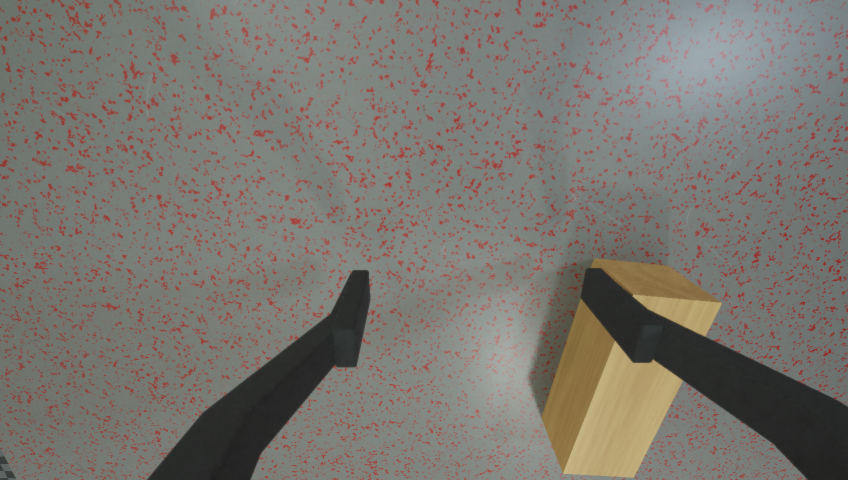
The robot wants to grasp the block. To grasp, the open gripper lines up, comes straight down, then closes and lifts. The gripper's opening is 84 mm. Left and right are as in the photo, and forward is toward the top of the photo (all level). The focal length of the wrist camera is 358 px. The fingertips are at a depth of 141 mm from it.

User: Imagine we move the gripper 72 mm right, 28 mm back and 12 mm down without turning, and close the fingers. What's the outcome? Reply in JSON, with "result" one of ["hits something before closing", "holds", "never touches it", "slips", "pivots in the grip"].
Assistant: {"result": "holds"}

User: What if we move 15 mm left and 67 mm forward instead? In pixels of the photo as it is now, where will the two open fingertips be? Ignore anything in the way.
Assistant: (309, 99) and (571, 100)

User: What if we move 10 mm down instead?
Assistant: (372, 272) and (571, 271)
